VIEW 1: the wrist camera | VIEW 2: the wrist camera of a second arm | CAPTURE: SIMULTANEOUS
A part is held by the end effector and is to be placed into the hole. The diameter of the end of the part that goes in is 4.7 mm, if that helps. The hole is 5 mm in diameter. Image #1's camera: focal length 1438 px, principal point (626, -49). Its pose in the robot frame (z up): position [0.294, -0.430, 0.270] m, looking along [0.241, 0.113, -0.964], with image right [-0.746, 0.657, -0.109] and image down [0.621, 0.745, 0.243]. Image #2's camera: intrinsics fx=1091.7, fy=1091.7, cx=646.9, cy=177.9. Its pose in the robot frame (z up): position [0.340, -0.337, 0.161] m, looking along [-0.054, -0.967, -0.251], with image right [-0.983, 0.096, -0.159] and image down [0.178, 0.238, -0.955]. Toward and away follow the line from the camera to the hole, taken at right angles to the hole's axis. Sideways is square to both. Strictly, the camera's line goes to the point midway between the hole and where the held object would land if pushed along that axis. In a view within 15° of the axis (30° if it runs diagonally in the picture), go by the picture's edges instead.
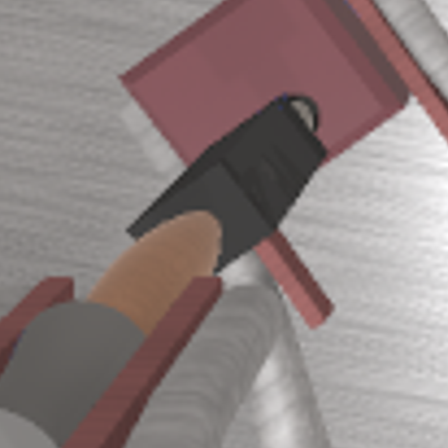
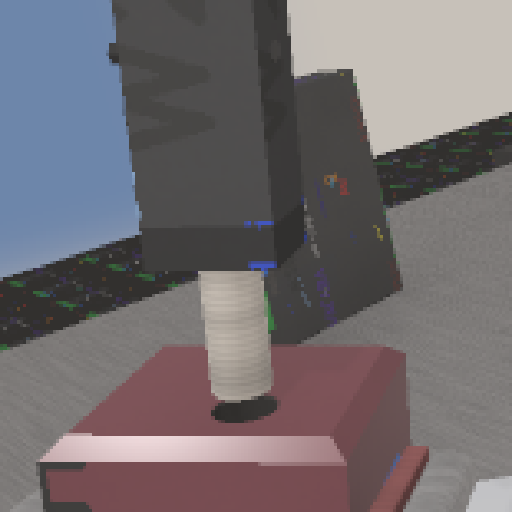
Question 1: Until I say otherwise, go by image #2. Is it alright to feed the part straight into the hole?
Yes. It's lined up and straight, so guide it straight in.
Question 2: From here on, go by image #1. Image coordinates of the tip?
(292, 121)
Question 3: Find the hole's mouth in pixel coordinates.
(296, 117)
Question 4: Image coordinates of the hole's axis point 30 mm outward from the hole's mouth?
(224, 202)
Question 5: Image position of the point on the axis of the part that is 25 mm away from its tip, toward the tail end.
(232, 192)
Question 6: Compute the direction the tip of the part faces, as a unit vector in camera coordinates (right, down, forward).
[-0.01, -0.15, 0.99]
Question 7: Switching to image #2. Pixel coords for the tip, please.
(242, 389)
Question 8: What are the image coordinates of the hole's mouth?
(245, 408)
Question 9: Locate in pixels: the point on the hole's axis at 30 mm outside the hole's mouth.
(211, 44)
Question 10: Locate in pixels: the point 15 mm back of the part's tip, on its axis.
(224, 213)
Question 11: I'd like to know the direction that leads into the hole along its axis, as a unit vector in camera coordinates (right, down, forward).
[0.00, 0.97, 0.24]
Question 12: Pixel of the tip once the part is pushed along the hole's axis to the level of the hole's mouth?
(244, 407)
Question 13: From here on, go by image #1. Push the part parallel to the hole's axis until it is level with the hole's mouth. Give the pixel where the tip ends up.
(295, 117)
